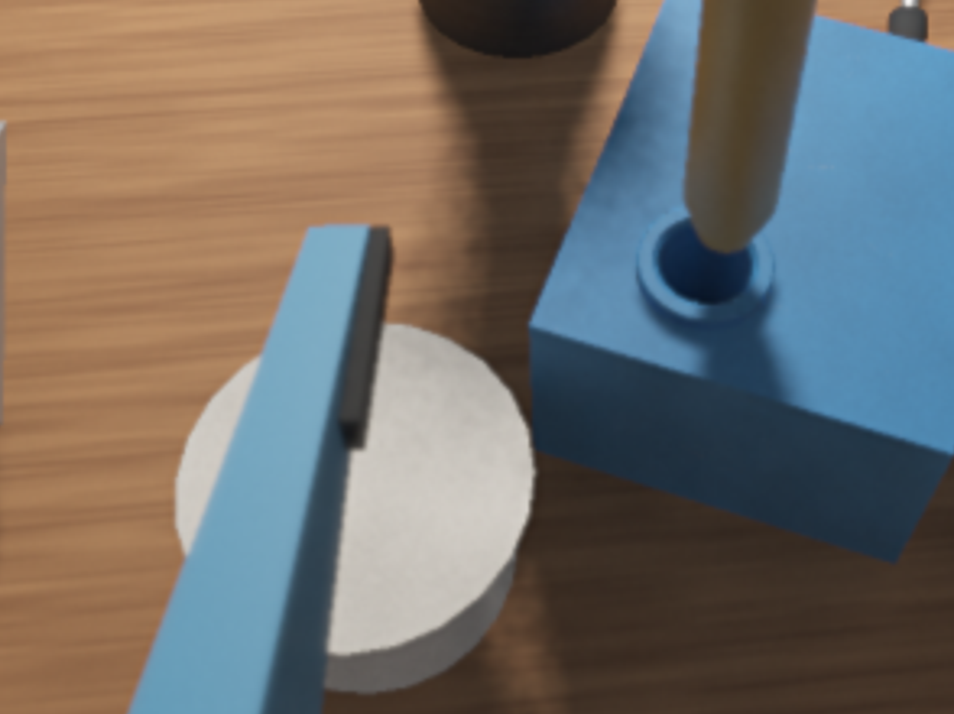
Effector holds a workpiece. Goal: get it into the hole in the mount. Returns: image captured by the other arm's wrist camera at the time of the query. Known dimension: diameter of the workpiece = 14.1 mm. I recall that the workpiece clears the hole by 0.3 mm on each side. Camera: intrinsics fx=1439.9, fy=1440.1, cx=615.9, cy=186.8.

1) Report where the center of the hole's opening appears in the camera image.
(705, 260)
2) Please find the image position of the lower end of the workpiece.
(725, 227)
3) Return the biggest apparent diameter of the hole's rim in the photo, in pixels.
96 px
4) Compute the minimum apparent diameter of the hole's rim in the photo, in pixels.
81 px
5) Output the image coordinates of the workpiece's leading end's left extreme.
(696, 222)
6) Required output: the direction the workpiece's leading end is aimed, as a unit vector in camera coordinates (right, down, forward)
[-0.02, 0.58, 0.81]
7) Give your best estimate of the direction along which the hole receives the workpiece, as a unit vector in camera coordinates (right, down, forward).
[-0.03, 0.57, 0.82]
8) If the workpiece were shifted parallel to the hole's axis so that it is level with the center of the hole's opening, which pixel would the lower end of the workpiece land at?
(722, 249)
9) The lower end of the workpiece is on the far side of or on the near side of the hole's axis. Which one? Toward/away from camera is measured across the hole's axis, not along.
Far side
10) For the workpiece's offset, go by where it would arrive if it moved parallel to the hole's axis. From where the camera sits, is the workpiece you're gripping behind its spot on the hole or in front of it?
Behind
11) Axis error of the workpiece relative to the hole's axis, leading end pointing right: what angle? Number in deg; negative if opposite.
1
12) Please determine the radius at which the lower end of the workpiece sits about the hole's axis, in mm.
3 mm
